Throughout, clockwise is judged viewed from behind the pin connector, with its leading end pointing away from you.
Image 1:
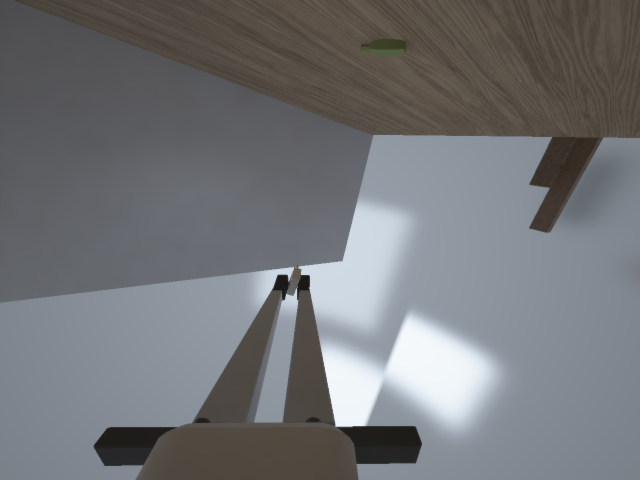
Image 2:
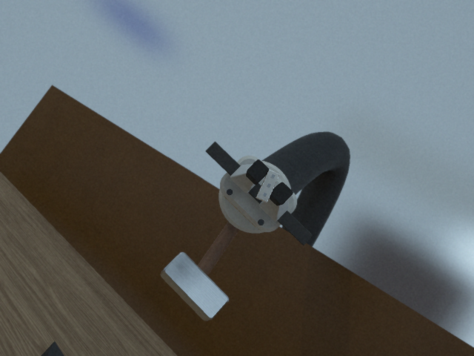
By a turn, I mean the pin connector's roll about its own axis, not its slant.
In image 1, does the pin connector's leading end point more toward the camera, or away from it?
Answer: away
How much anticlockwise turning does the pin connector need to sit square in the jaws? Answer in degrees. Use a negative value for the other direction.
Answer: 20
